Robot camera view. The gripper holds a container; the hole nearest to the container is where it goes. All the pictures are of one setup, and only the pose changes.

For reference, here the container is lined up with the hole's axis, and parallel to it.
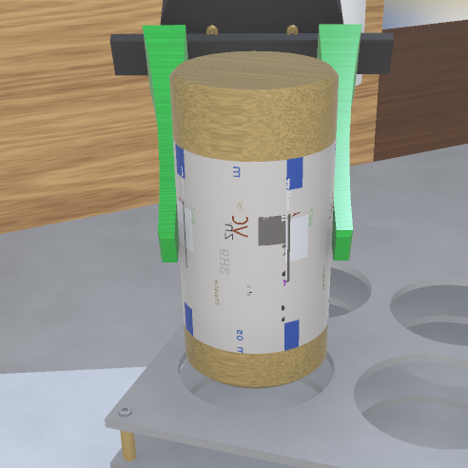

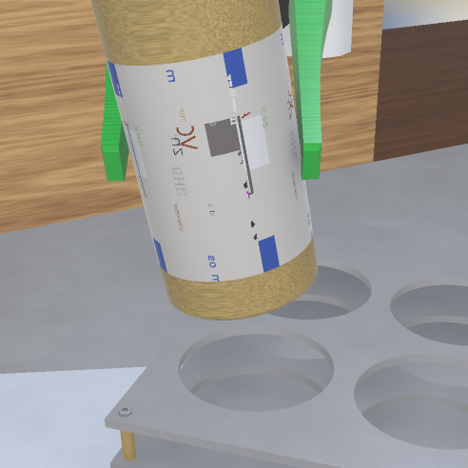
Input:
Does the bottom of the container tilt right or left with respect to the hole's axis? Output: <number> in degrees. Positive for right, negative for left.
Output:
9

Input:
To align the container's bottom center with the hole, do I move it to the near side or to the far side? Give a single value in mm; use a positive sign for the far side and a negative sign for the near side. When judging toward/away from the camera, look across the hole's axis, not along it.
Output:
8

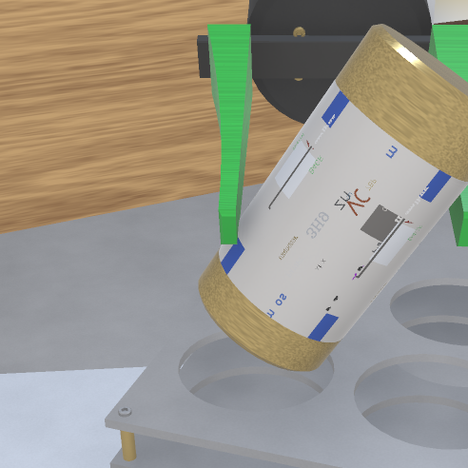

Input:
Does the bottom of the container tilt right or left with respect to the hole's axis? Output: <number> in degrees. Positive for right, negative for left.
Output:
-33

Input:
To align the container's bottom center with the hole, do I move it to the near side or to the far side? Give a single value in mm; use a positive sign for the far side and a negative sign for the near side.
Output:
10

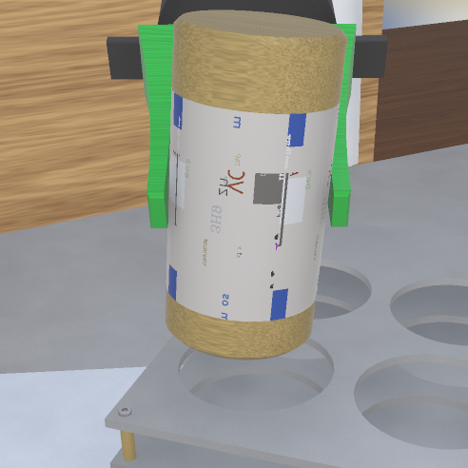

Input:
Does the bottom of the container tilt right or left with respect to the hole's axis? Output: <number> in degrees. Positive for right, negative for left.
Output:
-5

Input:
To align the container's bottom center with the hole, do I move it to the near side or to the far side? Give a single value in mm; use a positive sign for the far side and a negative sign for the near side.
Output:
5

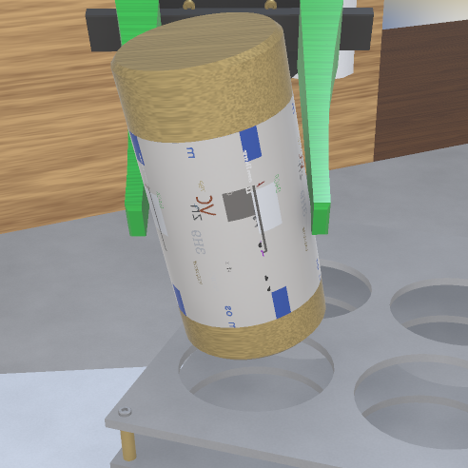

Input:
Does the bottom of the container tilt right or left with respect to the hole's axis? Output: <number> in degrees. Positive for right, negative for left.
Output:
10

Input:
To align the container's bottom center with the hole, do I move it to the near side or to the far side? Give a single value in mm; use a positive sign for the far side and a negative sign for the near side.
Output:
-4

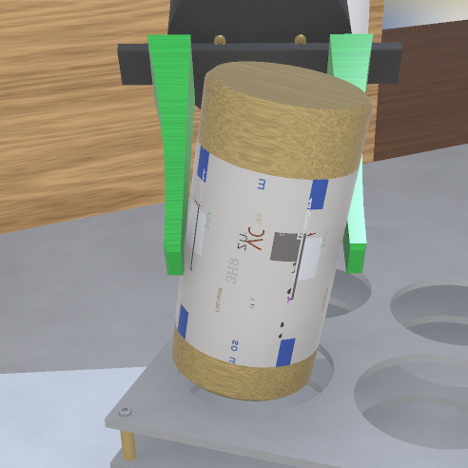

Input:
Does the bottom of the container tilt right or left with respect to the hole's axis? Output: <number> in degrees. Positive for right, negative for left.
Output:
-9

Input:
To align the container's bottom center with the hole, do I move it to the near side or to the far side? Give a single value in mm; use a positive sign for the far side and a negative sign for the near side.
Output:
4

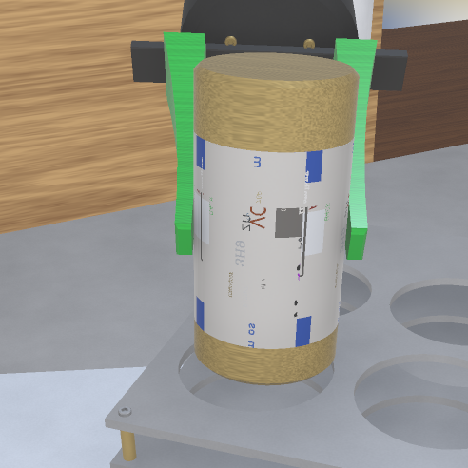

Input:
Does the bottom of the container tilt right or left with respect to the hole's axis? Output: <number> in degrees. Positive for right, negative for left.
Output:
-2

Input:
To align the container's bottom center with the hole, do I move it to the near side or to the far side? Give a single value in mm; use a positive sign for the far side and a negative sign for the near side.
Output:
0
